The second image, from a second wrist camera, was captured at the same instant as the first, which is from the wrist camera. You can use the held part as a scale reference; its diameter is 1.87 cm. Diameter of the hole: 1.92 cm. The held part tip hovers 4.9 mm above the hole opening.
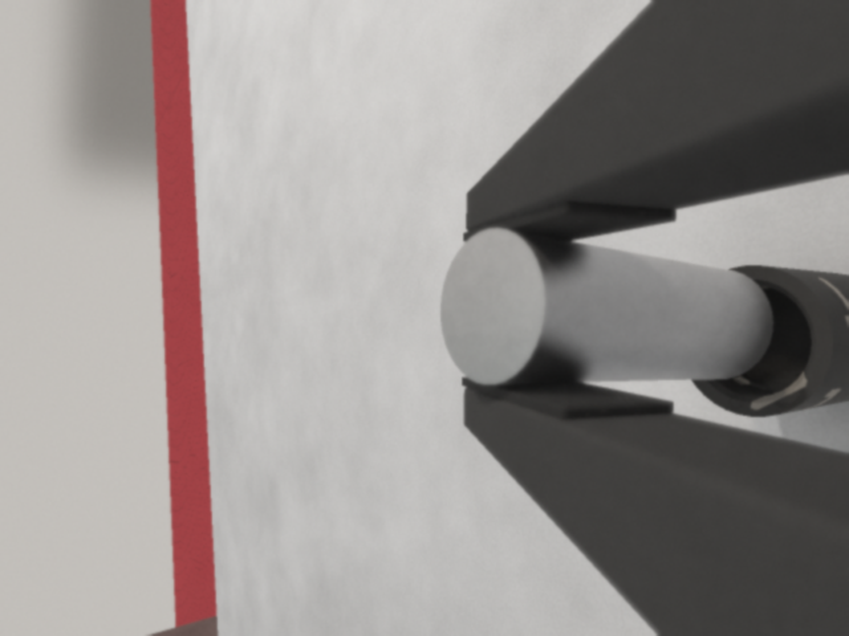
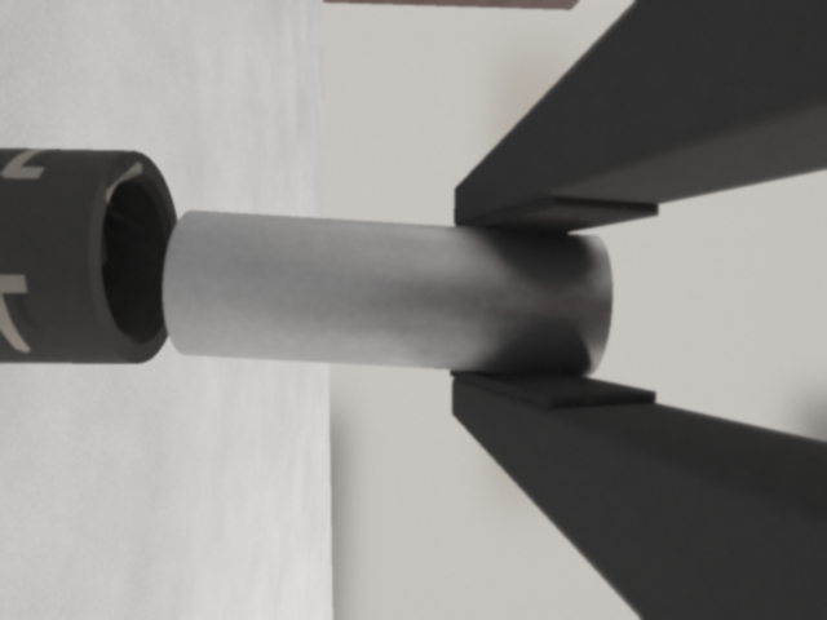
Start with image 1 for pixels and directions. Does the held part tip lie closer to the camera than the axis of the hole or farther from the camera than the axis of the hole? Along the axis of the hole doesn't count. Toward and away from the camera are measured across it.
farther

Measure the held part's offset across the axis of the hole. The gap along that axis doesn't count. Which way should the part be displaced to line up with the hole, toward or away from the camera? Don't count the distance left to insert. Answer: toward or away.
toward

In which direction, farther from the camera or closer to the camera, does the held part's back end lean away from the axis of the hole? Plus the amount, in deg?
0 deg
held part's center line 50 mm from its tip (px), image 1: [496, 306]
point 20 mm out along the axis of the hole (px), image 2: [306, 261]
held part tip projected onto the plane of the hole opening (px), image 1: [730, 323]
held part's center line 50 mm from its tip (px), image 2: [576, 305]
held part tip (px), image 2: [192, 282]
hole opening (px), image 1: [748, 340]
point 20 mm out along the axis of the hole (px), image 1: [681, 343]
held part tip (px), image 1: [715, 324]
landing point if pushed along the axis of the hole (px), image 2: [153, 282]
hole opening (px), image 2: [143, 258]

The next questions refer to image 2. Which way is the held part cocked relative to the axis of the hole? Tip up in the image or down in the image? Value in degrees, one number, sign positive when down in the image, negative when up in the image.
-3

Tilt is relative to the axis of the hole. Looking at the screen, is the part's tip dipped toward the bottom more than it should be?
No
